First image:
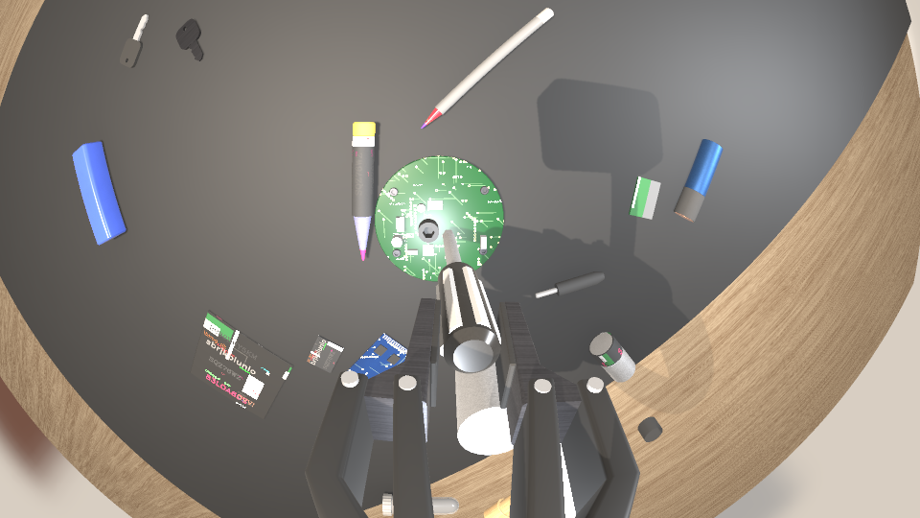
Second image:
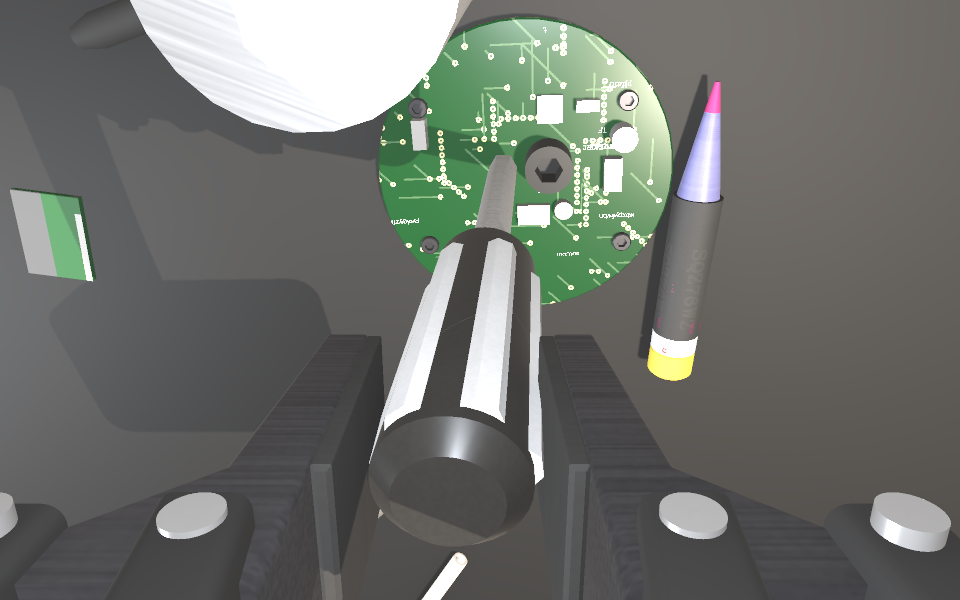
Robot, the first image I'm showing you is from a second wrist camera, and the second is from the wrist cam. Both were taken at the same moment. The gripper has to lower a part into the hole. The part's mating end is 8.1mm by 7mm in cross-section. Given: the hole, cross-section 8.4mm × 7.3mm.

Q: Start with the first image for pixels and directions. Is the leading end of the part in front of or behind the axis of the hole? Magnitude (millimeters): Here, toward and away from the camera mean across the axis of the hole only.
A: behind, 2.9 mm

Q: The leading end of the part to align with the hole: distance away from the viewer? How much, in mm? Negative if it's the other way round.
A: -2.9

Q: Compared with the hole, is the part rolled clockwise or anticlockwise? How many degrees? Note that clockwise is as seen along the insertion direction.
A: clockwise, 3°

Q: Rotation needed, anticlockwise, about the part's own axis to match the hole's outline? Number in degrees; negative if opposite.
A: 3

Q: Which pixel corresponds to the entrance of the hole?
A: x=428, y=232

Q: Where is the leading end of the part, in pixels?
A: x=448, y=234

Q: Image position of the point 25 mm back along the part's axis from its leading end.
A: x=450, y=246

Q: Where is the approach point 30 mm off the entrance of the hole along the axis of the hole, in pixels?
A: x=428, y=246

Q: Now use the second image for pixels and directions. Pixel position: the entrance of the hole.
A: x=548, y=170

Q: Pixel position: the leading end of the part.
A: x=503, y=166

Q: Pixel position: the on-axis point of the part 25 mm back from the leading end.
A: x=499, y=191

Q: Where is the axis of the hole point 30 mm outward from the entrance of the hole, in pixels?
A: x=551, y=202

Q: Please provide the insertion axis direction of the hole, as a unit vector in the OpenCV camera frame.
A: [0.08, -0.45, 0.89]

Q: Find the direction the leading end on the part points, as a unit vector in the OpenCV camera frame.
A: [0.08, -0.45, 0.89]

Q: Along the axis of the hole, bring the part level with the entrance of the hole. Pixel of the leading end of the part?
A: x=503, y=166

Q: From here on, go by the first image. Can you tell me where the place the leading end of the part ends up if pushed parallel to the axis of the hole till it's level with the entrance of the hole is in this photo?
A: x=448, y=234

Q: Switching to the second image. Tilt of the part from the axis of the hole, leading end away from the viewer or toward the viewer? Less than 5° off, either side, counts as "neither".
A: neither
